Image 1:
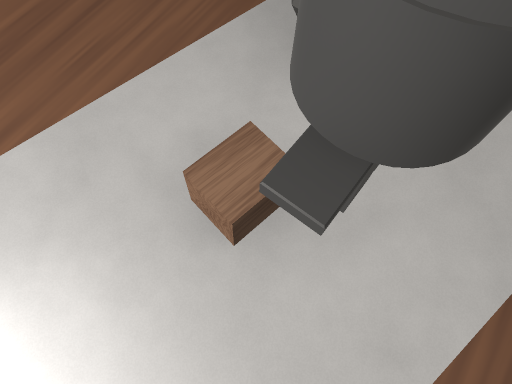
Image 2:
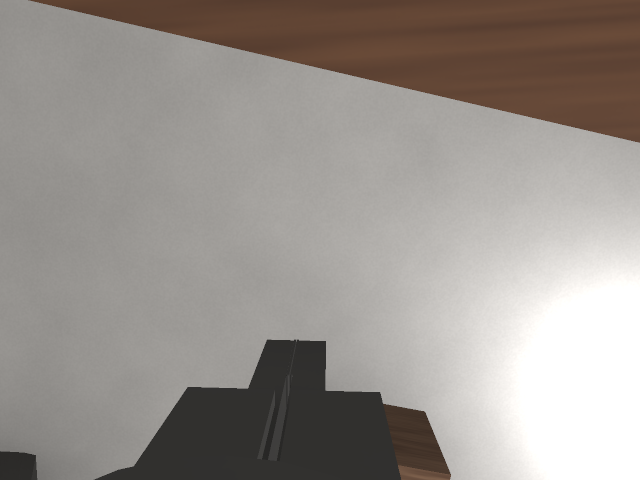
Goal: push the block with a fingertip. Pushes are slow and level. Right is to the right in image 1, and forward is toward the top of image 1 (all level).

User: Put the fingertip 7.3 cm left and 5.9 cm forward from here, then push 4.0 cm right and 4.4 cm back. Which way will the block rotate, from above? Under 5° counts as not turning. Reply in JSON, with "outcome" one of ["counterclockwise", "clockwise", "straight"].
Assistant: {"outcome": "clockwise"}
